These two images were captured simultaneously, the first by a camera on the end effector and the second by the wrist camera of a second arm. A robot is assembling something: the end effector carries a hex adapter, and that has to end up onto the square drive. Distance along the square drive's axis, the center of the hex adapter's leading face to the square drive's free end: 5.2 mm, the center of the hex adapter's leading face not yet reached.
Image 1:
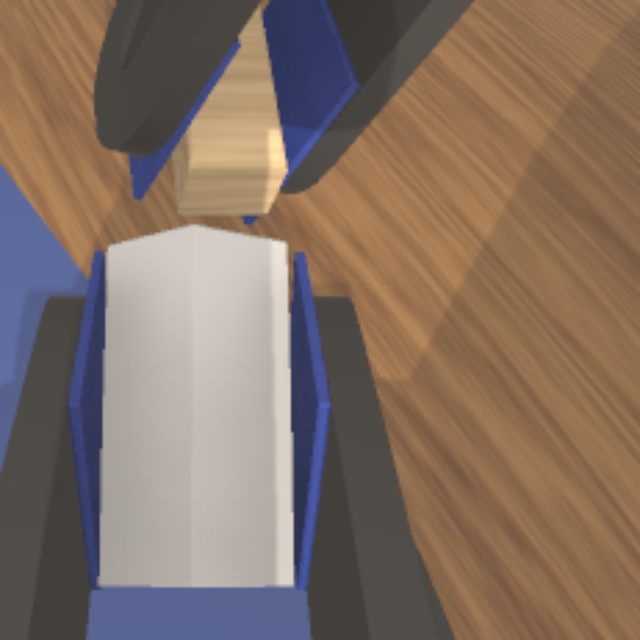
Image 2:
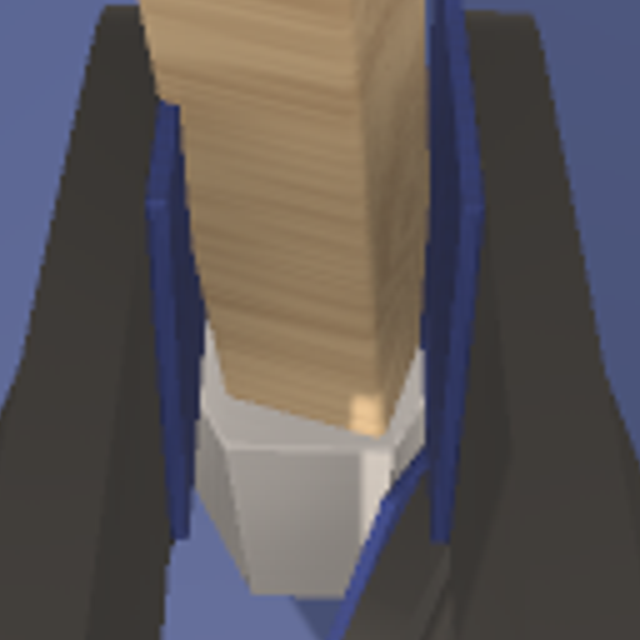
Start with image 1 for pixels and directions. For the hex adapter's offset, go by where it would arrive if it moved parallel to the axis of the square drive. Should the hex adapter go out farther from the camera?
No

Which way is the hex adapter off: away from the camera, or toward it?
away

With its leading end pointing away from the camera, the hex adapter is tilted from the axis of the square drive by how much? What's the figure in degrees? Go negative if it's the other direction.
-4

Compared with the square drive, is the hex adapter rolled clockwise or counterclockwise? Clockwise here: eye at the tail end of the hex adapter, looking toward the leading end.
Clockwise

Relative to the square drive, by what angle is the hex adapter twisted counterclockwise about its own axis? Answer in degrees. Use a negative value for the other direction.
-17
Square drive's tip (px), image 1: (231, 192)
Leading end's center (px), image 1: (199, 259)
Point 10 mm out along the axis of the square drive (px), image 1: (242, 285)
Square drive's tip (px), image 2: (330, 346)
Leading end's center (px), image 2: (313, 320)
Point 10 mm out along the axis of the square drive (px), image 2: (340, 429)
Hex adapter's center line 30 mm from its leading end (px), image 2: (321, 485)
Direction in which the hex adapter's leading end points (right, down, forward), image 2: [-0.01, -0.62, -0.78]
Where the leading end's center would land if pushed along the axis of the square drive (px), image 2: (307, 273)
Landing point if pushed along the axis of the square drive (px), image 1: (194, 213)

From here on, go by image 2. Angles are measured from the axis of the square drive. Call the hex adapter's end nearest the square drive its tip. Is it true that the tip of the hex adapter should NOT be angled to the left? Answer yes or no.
no

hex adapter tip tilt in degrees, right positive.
2

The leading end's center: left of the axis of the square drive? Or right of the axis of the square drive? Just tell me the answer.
Left

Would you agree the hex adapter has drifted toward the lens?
No

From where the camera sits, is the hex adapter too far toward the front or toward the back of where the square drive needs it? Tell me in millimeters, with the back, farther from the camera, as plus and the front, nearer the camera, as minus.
+5.2 mm
